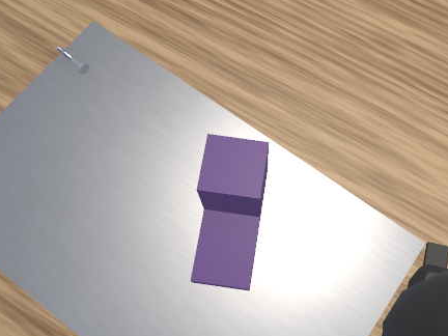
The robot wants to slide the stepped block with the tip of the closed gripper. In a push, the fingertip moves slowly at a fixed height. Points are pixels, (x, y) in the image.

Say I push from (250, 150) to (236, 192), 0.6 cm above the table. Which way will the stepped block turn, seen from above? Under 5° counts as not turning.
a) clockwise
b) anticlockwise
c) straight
c
